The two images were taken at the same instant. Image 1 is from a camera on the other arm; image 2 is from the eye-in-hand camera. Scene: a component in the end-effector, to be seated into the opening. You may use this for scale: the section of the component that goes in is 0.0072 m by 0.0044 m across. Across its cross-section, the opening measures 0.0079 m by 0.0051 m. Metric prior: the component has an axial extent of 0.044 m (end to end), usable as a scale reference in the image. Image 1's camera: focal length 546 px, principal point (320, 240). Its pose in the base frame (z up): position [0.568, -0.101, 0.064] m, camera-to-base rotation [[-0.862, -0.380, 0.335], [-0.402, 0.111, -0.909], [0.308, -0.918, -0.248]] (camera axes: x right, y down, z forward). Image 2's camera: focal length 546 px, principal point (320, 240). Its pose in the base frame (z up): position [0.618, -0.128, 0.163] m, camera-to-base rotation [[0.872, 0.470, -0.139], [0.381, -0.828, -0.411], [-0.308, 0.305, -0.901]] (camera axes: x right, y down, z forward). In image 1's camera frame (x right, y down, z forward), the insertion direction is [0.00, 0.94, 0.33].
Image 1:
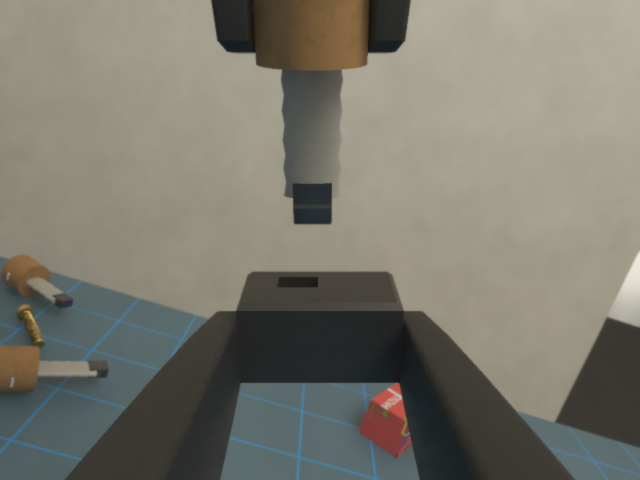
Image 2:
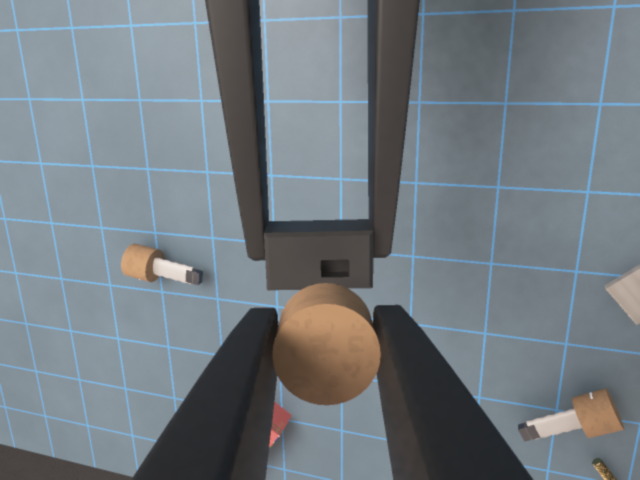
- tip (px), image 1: (312, 220)
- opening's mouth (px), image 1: (297, 281)
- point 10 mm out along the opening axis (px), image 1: (297, 233)
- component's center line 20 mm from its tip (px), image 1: (312, 115)
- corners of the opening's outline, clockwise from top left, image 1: (278, 276), (318, 276), (318, 287), (276, 287)
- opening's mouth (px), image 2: (335, 268)
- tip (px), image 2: (325, 292)
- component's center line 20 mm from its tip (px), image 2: (325, 315)
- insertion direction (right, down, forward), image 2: [0.00, -0.25, 0.97]
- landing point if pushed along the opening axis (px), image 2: (324, 277)
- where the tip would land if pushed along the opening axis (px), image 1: (313, 276)
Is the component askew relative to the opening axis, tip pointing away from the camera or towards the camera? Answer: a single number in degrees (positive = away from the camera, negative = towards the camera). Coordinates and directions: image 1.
5
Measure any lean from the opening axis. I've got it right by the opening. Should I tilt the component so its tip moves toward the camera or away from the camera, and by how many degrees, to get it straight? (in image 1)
Tip toward the camera, 5°
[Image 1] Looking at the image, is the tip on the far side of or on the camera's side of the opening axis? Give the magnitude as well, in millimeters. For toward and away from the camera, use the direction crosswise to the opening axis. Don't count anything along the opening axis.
2.5 mm to the far side
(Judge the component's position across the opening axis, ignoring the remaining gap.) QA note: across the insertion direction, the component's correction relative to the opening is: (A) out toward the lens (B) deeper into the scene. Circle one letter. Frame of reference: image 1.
A
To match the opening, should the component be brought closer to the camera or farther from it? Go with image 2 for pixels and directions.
Closer
